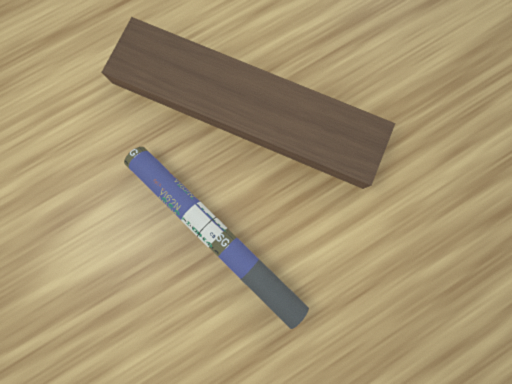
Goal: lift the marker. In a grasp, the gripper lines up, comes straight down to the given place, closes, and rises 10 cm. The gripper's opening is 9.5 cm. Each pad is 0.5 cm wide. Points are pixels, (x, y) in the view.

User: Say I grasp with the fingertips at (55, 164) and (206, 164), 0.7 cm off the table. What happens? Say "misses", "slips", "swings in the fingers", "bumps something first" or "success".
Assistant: slips

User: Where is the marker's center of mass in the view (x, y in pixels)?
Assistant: (214, 234)
